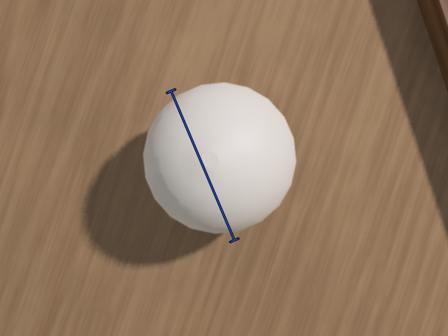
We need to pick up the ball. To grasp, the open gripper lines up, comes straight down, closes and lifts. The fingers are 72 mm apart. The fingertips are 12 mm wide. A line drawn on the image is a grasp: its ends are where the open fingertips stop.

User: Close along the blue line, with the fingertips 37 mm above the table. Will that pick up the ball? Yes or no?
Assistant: Yes
